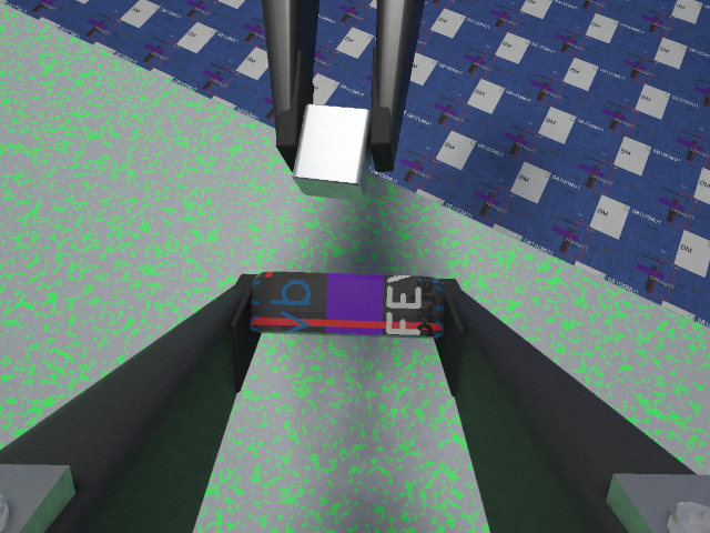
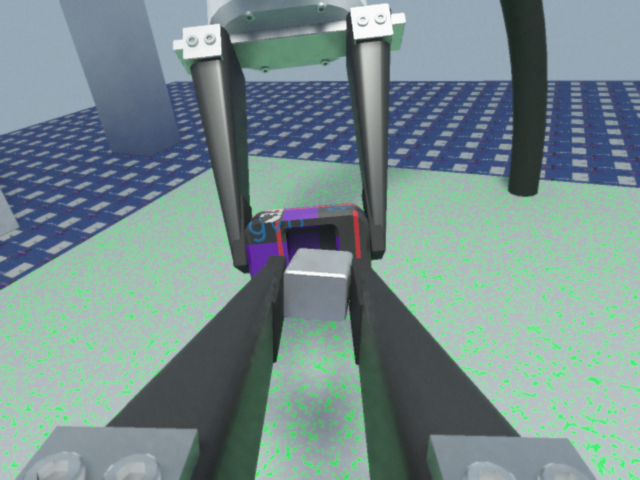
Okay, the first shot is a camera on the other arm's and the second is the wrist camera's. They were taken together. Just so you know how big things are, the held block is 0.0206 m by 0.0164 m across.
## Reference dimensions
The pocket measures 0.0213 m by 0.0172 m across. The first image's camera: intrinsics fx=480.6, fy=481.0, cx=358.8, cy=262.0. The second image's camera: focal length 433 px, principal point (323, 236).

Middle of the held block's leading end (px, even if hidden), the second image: (324, 270)
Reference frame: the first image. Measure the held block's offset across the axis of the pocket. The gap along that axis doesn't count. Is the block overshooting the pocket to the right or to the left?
left
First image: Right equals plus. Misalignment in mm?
-5.3 mm
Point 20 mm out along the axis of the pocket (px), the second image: (310, 263)
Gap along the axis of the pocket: 27.5 mm
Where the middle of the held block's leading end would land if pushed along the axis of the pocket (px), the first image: (325, 279)
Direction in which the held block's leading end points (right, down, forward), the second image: [0.13, -0.28, 0.95]
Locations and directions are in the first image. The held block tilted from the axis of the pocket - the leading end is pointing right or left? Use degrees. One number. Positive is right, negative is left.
-7
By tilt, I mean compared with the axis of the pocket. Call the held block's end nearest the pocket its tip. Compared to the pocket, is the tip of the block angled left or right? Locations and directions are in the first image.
Left.
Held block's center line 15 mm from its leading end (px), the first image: (337, 144)
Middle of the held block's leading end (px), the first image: (329, 190)
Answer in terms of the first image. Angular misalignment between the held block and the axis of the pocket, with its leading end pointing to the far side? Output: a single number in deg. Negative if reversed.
1
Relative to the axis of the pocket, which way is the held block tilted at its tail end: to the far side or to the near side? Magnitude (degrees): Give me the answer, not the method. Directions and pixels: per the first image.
1° to the near side
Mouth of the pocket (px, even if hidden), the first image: (343, 280)
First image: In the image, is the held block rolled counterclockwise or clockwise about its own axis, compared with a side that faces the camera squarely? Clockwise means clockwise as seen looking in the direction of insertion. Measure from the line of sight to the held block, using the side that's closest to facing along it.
Clockwise
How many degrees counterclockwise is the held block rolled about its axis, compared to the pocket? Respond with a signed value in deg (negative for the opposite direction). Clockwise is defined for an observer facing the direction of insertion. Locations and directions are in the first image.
-7
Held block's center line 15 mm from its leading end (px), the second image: (318, 286)
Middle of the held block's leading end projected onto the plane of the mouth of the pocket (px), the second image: (324, 247)
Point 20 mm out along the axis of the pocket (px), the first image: (346, 214)
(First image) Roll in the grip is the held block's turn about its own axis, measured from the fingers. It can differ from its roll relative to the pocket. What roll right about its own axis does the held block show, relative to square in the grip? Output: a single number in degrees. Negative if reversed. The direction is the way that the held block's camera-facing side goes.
0
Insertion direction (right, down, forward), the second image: [0.00, -0.28, 0.96]
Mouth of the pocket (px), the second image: (311, 248)
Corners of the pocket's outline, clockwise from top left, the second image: (284, 231), (334, 226), (338, 264), (289, 268)
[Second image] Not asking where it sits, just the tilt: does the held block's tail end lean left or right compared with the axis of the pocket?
Left
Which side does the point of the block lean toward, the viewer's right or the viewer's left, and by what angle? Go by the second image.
The viewer's right, 7°
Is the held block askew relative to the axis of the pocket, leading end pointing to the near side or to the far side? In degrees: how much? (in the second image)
1° to the near side
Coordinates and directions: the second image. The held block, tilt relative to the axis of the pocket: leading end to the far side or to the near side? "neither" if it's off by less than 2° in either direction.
neither
